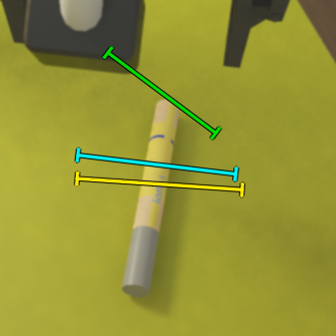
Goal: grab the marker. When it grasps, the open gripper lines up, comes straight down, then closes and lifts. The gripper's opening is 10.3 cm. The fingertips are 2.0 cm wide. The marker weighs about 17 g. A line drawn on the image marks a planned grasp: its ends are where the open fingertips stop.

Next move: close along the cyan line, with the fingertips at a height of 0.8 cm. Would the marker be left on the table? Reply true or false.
false
